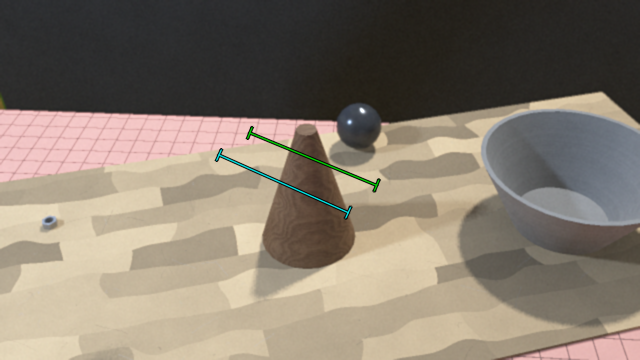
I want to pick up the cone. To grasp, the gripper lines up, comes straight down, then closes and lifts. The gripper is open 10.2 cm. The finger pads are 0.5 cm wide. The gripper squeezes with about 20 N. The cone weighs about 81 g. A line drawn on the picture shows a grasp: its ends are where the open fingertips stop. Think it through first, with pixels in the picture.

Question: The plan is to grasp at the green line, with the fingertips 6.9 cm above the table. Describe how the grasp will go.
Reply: Open fingertips: [249, 132] and [376, 185]
Way in: clear.
The fingers overlap it by 2.3 cm from their tips.
Width at the pads: 2.6 cm
Once gripped, the pads press on it about 15° from head-on.
Weight: about 81 g
Center of mass: [308, 205], 0.1 cm horizontally from the middle of where it's gripped
The pads can hold that.
Answer: It's held firmly, and lifts cleanly.
